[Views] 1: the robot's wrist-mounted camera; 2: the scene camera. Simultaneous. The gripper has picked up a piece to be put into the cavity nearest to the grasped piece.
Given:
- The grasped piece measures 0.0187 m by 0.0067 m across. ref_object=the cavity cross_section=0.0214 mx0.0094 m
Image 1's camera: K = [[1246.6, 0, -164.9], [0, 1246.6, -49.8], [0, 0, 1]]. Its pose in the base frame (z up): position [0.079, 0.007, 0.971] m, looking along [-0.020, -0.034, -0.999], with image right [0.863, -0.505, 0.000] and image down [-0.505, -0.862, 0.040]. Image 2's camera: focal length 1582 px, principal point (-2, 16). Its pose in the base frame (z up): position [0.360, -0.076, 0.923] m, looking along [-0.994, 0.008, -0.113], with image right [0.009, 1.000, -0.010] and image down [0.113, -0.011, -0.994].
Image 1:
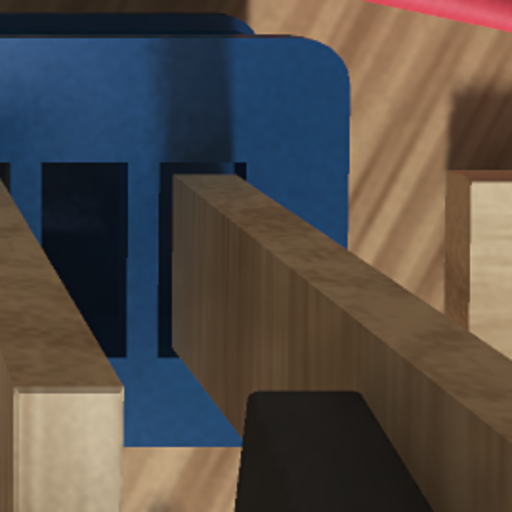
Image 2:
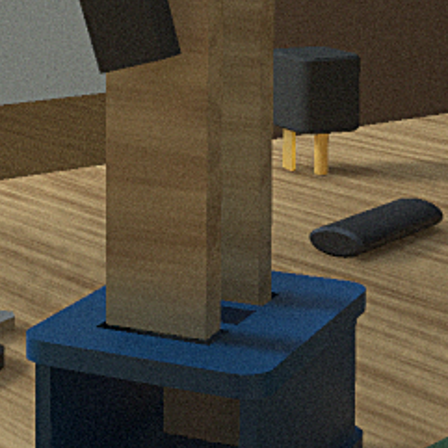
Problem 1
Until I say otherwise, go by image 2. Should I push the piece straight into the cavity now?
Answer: Yes. It's lined up and straight, so guide it straight in.
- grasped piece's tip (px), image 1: (202, 259)
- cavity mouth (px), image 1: (201, 260)
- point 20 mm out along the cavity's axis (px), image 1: (265, 323)
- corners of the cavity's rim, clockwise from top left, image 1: (159, 162), (246, 162), (243, 358), (157, 358)
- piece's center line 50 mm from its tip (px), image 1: (419, 469)
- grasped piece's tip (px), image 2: (162, 327)
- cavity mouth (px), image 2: (162, 328)
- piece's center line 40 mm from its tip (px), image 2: (163, 100)
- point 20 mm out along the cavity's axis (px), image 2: (162, 215)
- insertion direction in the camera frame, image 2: [0.01, 0.99, 0.11]
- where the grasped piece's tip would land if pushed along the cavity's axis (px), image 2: (162, 328)
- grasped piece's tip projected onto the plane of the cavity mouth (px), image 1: (201, 259)
